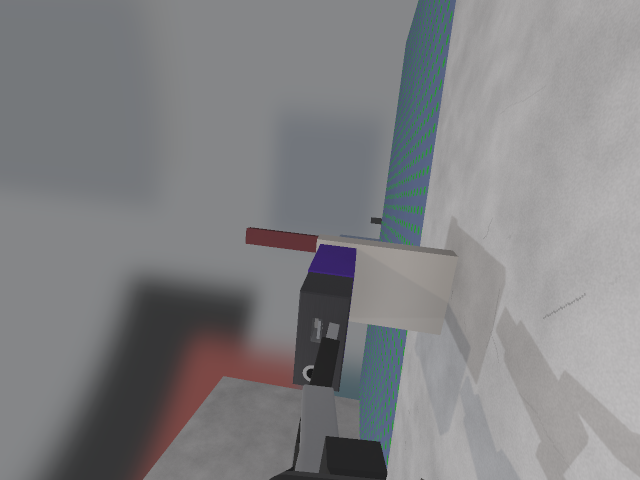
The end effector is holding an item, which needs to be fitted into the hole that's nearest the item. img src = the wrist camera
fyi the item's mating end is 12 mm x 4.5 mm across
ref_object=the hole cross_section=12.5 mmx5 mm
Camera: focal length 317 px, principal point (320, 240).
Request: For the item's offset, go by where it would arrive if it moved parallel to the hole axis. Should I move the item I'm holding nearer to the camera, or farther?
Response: I should move it farther.

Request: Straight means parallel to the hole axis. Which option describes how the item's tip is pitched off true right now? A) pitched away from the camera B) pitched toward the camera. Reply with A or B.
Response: B

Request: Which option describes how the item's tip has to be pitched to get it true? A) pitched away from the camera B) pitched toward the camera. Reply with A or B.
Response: A

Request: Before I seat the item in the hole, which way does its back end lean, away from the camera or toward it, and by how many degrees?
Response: Away from the camera, by 11 degrees.

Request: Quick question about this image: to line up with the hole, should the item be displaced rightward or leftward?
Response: It should be displaced leftward.

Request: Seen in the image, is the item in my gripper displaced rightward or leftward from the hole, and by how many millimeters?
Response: Rightward, 7 mm

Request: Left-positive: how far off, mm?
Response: -7 mm
